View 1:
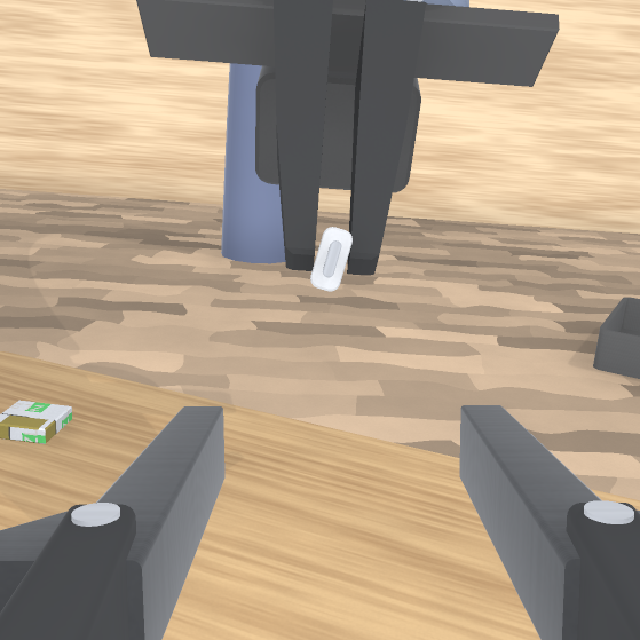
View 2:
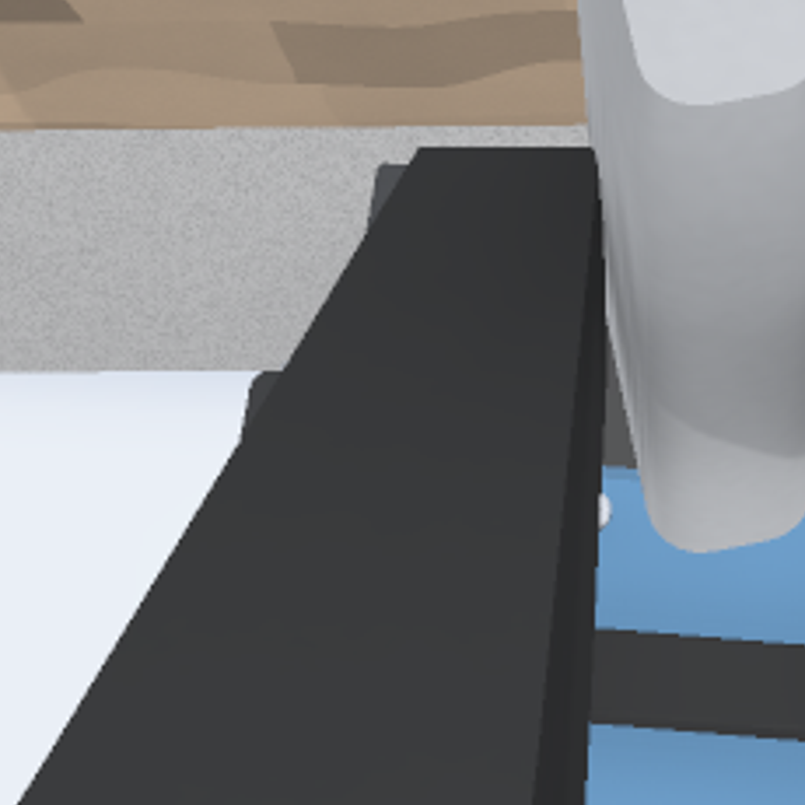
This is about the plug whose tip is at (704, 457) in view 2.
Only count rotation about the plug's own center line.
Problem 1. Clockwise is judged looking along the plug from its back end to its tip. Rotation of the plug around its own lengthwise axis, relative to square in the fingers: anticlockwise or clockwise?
anticlockwise
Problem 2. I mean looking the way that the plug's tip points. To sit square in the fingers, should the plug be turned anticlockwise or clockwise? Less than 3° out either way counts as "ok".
clockwise
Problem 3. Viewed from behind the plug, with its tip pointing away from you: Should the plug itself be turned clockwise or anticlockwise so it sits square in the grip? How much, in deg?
12.1° clockwise
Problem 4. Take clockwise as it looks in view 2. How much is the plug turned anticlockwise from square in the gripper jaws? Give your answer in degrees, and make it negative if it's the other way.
12.1
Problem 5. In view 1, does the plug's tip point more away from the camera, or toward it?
toward
